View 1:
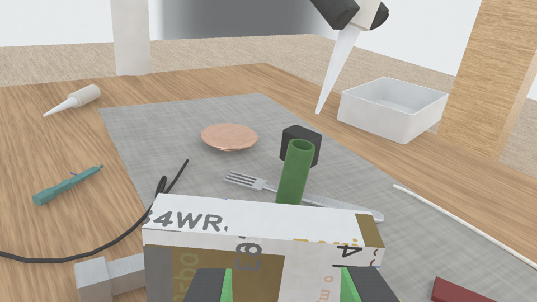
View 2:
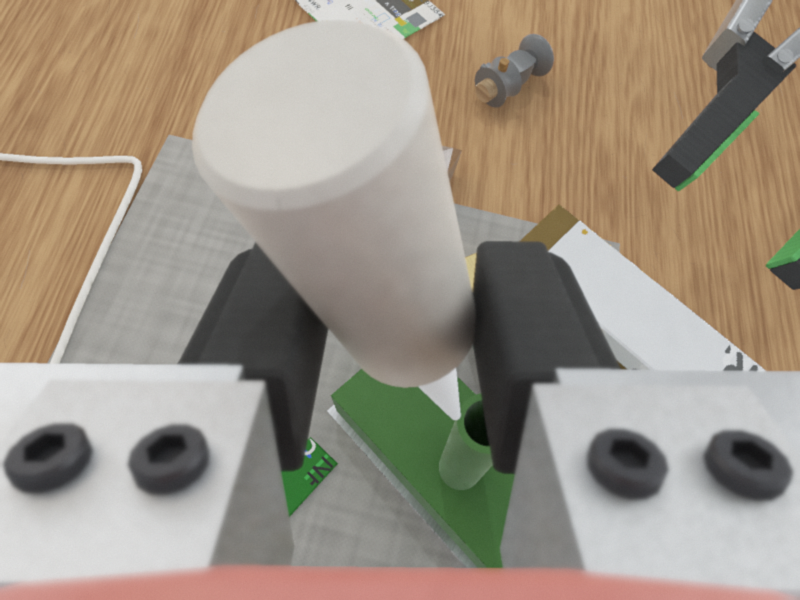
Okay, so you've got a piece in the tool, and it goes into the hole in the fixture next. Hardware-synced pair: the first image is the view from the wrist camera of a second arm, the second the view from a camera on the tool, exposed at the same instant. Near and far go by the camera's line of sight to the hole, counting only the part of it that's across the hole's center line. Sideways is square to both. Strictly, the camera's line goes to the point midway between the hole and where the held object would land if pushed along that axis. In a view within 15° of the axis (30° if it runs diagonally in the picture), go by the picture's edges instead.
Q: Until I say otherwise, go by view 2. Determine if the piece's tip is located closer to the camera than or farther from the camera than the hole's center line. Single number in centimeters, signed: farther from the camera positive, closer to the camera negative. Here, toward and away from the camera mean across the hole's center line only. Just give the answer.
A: -0.70
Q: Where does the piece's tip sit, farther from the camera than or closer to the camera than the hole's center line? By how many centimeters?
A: Closer, 0.70 cm
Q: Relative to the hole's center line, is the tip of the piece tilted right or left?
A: Right
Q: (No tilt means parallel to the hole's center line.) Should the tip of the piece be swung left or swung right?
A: It should be swung left.
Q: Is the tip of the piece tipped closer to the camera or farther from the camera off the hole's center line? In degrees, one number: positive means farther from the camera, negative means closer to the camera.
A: 6
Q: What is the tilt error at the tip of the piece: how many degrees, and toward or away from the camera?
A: 6° away from the camera
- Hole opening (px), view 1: [302, 144]
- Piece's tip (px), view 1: [316, 113]
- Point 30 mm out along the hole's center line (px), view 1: [314, 95]
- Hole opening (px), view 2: [487, 422]
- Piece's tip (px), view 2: [455, 415]
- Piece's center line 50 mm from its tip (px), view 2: [413, 327]
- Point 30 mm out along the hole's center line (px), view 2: [509, 386]
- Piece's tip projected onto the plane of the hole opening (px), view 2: [448, 432]
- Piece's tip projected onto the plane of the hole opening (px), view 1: [309, 139]
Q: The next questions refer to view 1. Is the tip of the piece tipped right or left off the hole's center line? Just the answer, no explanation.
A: Left
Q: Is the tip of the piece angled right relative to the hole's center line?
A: No
